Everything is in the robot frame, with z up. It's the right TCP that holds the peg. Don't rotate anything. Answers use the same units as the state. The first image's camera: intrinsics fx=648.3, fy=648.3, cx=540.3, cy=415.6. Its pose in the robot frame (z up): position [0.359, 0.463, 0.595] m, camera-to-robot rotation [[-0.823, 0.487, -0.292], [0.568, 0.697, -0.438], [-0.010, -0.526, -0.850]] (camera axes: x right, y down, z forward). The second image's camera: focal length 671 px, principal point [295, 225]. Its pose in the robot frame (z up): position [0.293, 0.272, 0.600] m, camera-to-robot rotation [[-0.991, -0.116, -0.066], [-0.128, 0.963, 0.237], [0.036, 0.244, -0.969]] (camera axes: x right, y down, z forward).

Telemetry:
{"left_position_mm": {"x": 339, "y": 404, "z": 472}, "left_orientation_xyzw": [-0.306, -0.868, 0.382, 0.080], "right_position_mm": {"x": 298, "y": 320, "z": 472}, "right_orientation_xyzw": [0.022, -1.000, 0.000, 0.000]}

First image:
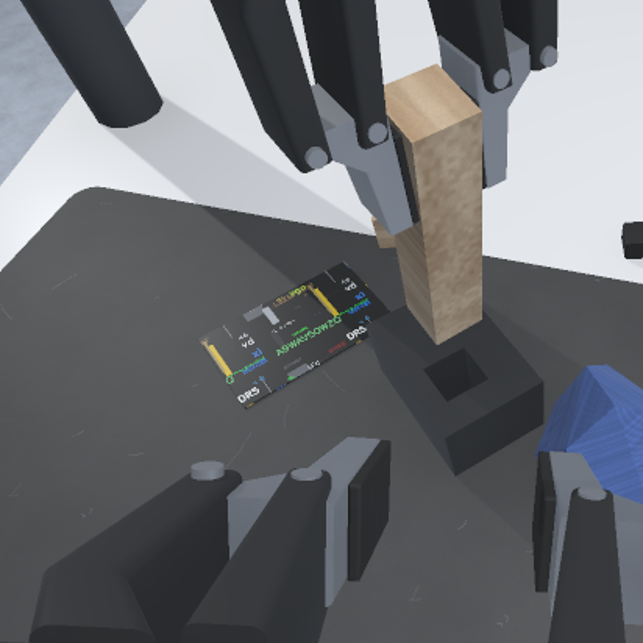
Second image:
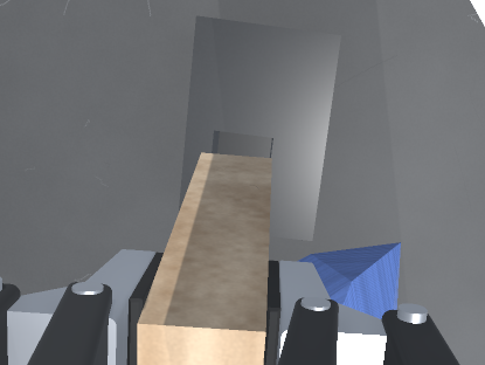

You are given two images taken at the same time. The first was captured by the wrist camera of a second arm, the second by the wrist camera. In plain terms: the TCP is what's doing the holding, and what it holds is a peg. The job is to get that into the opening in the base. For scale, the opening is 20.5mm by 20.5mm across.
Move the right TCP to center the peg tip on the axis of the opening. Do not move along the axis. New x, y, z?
{"x": 298, "y": 319, "z": 472}
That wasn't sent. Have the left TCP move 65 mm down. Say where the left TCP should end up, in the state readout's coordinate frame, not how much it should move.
{"x": 339, "y": 404, "z": 407}
